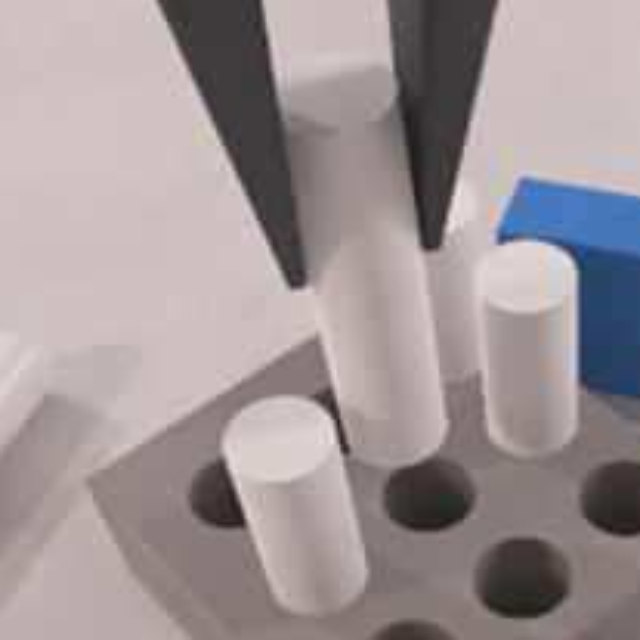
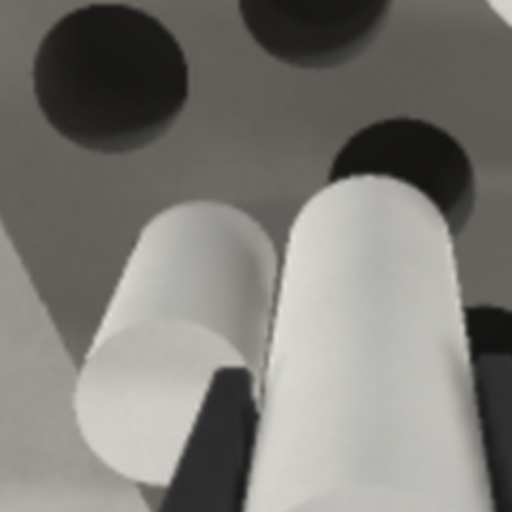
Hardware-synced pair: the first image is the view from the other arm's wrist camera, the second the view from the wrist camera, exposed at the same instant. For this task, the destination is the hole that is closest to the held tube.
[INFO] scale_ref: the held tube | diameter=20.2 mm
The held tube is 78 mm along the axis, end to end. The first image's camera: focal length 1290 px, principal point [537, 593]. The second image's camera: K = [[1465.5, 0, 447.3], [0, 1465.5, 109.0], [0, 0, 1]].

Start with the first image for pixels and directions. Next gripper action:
Move the held tube 4.5 mm right and 1.5 mm away from the camera. Then slide it straight in.

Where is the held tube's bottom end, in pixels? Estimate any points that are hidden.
[396, 431]

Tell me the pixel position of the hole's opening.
[429, 494]

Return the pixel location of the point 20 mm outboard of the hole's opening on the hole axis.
[420, 433]

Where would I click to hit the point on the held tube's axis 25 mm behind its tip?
[379, 343]

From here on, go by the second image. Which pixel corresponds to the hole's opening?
[401, 190]

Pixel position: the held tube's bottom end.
[370, 251]

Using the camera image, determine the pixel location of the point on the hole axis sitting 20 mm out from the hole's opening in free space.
[407, 235]

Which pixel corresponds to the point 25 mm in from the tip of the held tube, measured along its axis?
[369, 329]

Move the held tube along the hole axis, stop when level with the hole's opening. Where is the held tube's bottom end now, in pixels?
[367, 196]

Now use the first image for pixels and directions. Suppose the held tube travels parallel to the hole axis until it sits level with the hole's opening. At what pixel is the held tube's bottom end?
[409, 503]
